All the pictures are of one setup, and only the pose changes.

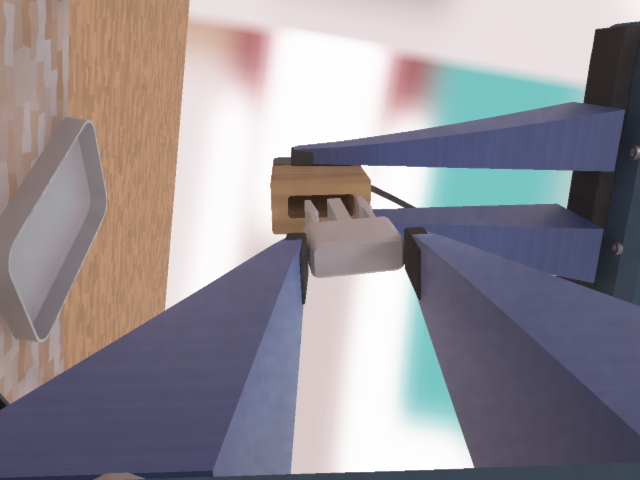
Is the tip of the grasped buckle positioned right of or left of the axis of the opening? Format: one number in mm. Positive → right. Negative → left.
4

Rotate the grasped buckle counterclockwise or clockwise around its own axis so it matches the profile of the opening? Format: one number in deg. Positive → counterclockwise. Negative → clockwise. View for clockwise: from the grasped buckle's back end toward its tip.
-1.9

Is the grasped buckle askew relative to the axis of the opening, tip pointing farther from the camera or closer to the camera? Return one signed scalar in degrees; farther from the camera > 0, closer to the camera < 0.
-4.6

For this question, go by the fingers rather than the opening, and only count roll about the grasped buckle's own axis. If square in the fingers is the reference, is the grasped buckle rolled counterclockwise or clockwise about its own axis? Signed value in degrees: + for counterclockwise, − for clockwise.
-0.5
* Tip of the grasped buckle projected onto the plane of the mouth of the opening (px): (333, 207)

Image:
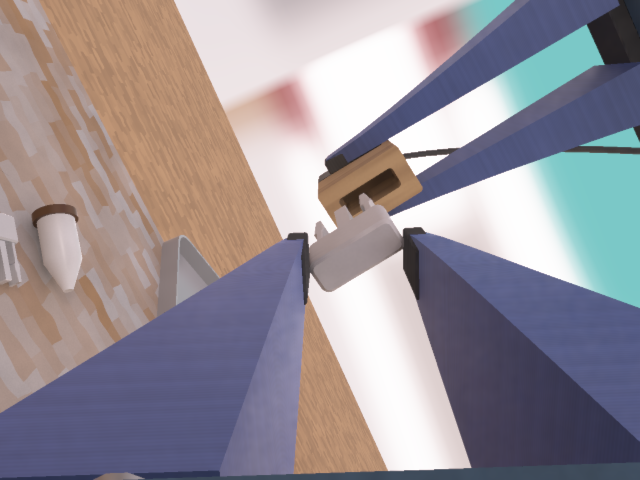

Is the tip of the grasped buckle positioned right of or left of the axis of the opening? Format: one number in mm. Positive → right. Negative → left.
-9

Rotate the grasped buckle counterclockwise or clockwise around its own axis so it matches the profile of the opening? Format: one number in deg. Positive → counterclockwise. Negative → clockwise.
0.2

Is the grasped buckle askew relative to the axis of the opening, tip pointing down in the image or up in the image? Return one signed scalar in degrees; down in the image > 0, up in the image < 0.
-1.8

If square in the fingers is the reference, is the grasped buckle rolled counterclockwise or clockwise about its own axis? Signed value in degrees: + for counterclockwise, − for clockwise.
29.7
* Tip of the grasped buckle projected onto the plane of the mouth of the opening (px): (343, 209)

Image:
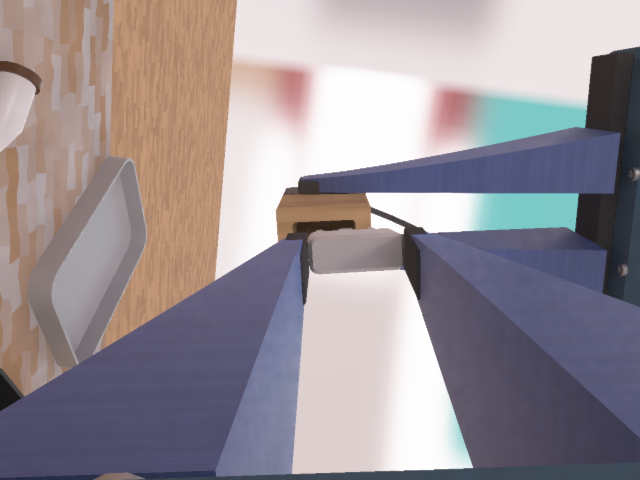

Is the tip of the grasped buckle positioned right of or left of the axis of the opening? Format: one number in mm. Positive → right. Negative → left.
7

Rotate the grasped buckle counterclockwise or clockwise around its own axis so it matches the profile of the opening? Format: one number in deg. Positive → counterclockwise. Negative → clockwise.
0.0

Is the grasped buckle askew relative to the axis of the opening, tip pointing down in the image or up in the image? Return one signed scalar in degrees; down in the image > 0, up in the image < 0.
9.2

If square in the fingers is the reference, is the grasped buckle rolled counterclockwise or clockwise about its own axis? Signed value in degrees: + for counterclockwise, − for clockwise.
0.2
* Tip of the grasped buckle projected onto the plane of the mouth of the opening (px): (344, 232)

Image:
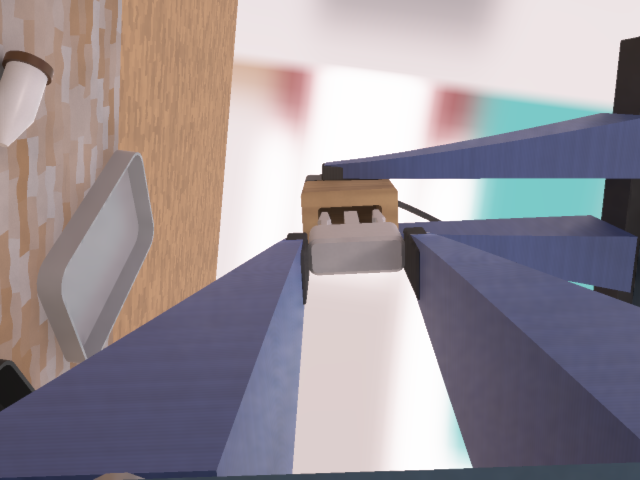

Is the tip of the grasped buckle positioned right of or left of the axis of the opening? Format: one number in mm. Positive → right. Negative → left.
0

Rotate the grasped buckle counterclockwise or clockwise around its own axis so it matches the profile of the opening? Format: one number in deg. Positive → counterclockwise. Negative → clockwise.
0.0

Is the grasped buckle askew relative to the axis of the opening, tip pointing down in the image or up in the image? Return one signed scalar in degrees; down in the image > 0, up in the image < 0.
0.0

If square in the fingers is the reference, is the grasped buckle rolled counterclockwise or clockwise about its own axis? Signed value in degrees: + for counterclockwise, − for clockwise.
0.0
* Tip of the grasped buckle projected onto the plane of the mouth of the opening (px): (349, 217)

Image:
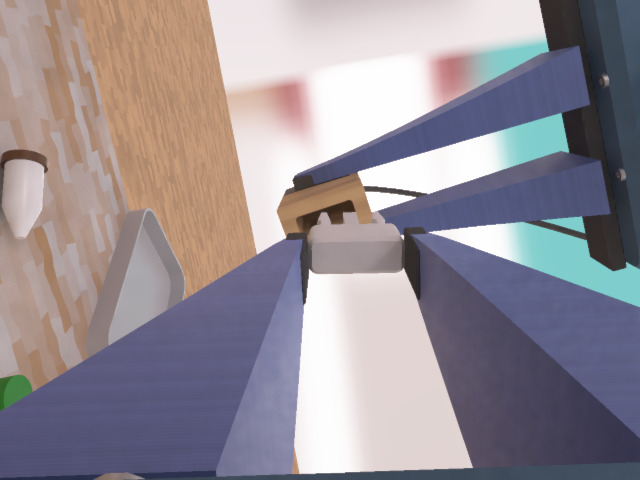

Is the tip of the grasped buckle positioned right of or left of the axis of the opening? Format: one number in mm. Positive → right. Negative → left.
8

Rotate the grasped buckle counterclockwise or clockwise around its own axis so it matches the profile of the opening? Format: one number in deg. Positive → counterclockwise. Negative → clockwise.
17.7

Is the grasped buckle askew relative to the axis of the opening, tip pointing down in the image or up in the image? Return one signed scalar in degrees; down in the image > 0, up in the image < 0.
0.4

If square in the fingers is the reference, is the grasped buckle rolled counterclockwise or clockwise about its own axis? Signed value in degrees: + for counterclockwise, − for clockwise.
-1.6
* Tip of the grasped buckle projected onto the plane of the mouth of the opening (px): (347, 211)

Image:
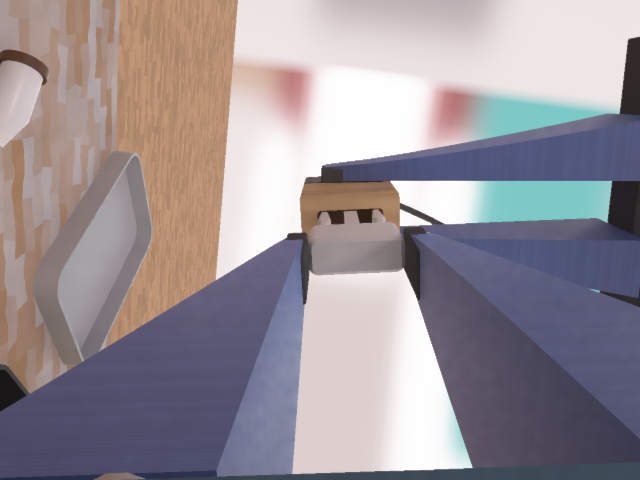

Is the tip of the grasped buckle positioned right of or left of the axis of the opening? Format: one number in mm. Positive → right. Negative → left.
0

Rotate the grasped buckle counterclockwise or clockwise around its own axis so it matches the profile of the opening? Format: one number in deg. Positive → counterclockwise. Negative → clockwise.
0.0

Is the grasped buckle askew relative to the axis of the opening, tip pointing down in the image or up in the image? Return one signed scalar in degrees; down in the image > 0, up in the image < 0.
0.0

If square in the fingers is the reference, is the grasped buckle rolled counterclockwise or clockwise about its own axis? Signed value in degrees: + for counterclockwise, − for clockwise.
0.0
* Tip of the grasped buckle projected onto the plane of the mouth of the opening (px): (350, 220)

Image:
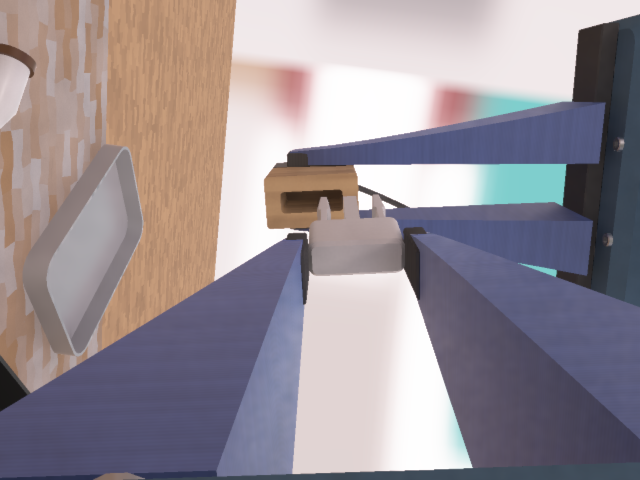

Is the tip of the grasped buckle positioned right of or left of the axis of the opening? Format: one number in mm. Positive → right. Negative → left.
13

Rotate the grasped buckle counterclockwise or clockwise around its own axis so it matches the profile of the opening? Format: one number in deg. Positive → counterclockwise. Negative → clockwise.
0.0

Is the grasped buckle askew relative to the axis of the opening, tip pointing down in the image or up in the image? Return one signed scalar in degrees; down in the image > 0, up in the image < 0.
-8.1

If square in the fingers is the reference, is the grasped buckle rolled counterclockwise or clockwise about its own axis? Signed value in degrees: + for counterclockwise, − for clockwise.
0.0
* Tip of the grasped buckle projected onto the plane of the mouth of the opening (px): (348, 198)

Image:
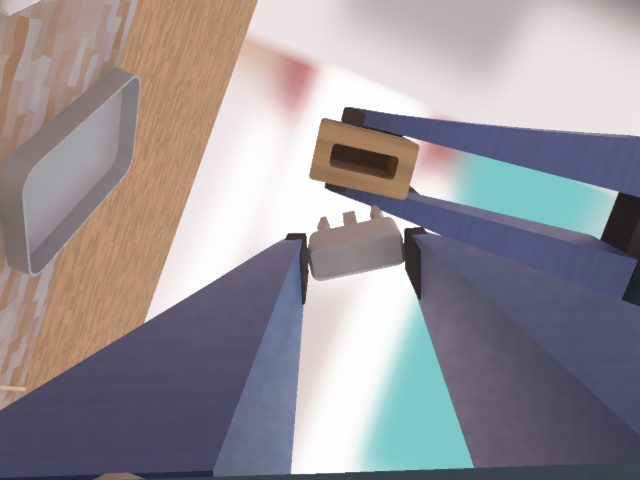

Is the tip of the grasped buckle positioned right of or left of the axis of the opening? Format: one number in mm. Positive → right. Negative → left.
-4

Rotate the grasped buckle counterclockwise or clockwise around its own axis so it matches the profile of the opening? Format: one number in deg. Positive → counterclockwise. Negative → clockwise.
-24.8

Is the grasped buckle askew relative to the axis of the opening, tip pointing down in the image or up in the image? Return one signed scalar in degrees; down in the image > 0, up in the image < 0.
0.0

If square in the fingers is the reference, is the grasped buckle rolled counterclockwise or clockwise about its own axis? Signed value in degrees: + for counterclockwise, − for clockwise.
9.5
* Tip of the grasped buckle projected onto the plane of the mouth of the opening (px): (350, 220)
